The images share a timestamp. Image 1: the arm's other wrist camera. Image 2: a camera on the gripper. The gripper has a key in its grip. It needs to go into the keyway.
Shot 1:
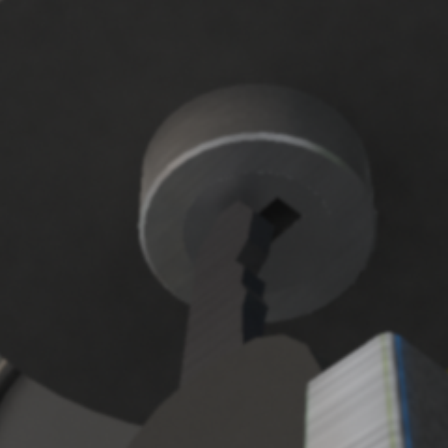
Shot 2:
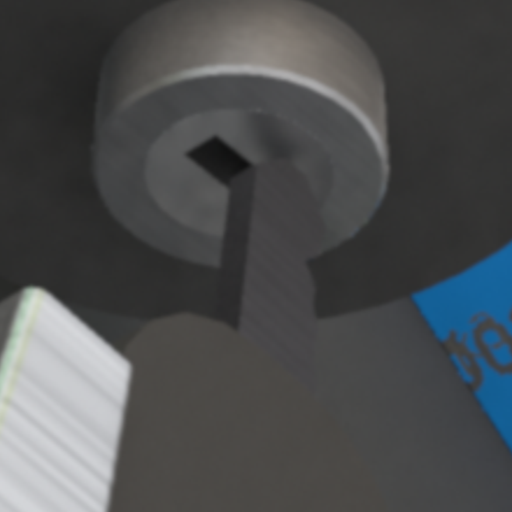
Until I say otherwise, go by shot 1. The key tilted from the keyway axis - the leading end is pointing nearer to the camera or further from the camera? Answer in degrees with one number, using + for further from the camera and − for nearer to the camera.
-4

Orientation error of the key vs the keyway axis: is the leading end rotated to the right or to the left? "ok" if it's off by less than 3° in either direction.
right

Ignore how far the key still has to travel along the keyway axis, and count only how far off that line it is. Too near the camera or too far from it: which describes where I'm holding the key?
Too near the camera.
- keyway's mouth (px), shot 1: (258, 233)
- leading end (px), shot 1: (239, 214)
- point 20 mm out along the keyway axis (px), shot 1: (265, 397)
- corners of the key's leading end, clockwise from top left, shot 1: (220, 213), (238, 200), (258, 215), (240, 229)
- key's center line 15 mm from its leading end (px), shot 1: (226, 343)
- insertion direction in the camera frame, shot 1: [0.03, -0.42, 0.91]
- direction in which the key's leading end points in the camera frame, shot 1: [0.12, -0.48, 0.87]
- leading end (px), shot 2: (283, 175)
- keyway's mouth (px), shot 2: (238, 174)
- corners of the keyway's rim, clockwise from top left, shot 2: (183, 153), (216, 133), (293, 196), (261, 214)
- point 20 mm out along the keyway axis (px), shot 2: (232, 413)
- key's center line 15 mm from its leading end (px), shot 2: (268, 335)
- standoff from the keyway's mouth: 1.2 mm
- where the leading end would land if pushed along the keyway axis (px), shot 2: (283, 162)
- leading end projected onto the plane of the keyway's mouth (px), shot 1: (239, 206)
